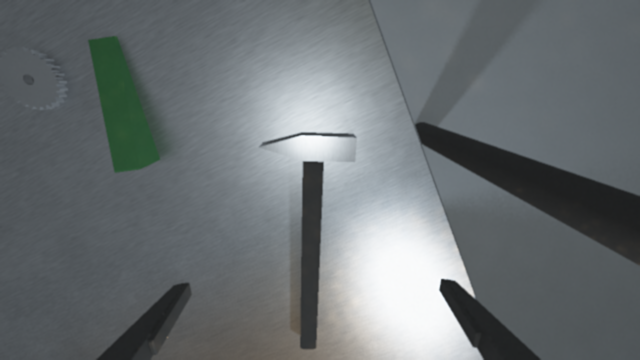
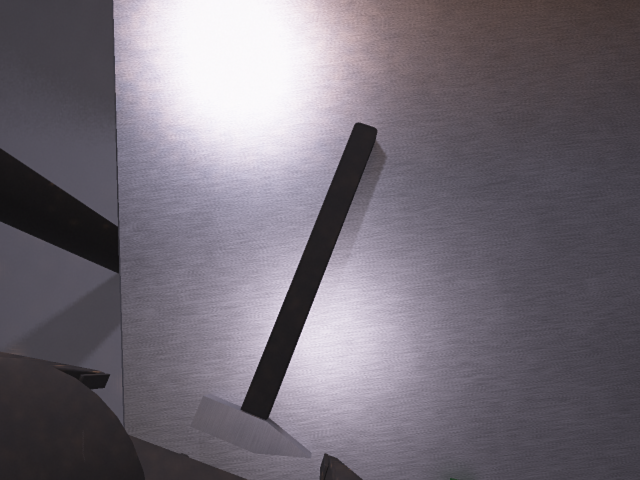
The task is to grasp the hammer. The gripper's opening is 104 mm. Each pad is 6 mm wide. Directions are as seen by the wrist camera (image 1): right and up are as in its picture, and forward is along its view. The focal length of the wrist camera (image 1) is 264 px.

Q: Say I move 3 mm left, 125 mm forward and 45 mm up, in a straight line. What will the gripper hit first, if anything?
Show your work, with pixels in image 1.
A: Path of the gripper's tip: (316, 285) to (315, 179)
Height above the table: 172 mm to 39 mm
Nothing is in the way.
Answer: Nothing

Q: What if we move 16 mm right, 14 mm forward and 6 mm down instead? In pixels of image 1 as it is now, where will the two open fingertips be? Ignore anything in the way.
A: (240, 287) and (459, 283)

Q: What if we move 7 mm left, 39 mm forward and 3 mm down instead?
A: (213, 264) and (396, 261)

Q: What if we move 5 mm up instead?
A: (191, 277) and (438, 273)
